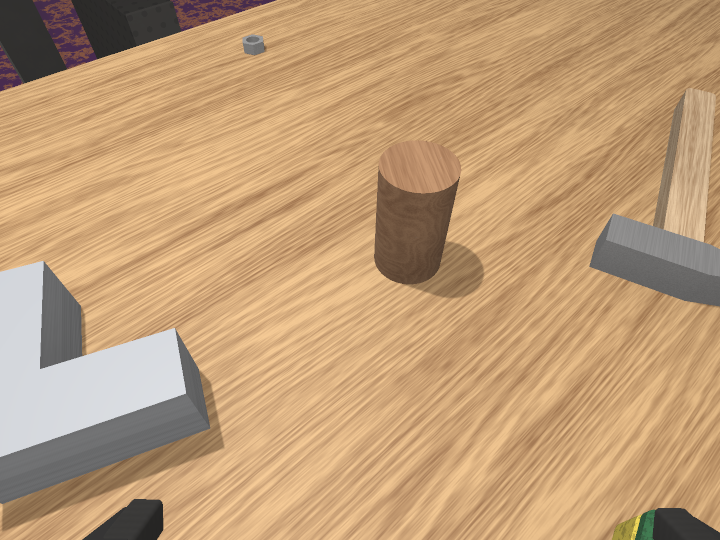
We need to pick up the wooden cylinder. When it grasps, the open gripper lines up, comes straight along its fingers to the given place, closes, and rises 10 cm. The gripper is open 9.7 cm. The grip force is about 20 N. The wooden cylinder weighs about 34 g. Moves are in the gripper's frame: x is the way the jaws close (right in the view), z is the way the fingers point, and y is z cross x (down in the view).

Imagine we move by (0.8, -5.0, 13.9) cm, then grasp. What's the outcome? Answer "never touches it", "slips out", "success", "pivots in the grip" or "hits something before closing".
success
